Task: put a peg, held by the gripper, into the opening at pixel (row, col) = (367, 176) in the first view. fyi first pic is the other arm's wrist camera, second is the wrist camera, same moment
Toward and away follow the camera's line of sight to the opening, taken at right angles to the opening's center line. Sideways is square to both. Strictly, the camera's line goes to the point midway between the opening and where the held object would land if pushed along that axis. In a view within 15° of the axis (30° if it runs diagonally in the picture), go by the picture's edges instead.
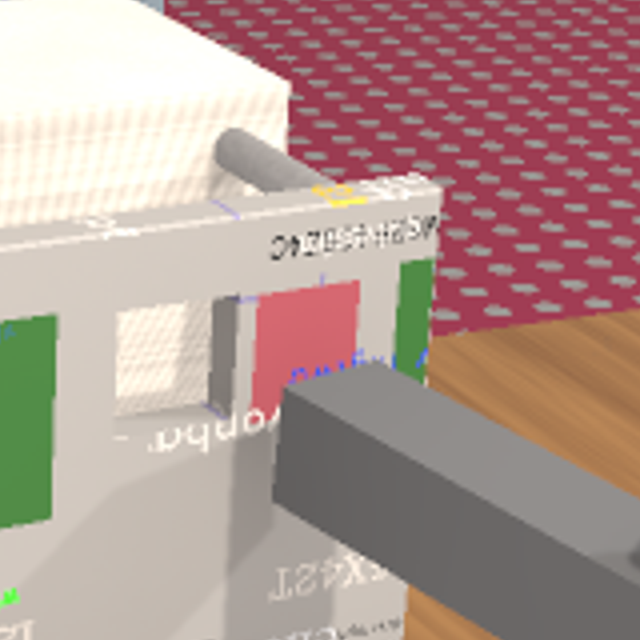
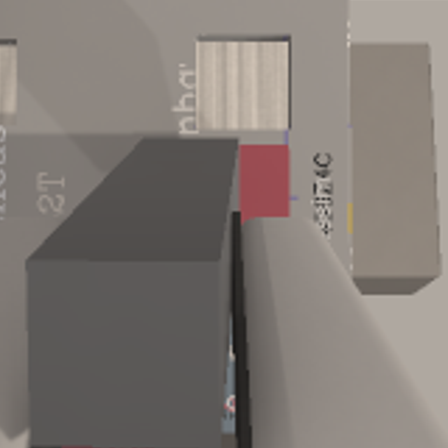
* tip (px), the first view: (324, 429)
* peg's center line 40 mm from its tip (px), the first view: (612, 593)
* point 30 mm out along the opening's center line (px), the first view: (333, 482)
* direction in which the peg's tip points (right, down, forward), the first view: [-0.65, -0.36, 0.66]
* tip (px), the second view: (191, 183)
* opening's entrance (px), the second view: (243, 82)
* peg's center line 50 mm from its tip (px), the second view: (161, 261)
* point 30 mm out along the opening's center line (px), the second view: (252, 48)
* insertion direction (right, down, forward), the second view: [0.00, 0.07, 1.00]
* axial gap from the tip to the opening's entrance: 5.3 mm
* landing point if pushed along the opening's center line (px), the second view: (192, 185)
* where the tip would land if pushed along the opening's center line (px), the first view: (297, 411)
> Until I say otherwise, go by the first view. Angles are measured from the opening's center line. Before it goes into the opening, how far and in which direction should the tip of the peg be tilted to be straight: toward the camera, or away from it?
10° away from the camera
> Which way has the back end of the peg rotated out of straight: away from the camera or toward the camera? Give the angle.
Away from the camera, 10°
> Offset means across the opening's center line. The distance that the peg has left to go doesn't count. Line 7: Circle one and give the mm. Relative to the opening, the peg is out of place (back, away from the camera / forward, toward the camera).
Back, away from the camera, 16.0 mm
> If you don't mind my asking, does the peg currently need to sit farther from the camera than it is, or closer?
closer
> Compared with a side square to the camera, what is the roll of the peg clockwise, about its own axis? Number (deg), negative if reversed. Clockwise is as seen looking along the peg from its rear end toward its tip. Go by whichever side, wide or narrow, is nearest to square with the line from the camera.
-34
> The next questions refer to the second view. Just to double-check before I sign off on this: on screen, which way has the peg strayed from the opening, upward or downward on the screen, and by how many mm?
Downward, 14.7 mm
